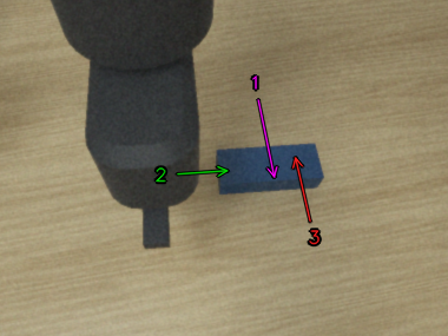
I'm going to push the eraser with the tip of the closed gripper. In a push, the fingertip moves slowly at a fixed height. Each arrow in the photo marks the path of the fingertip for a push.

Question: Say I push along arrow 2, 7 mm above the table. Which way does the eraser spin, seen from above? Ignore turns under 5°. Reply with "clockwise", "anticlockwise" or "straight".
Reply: straight
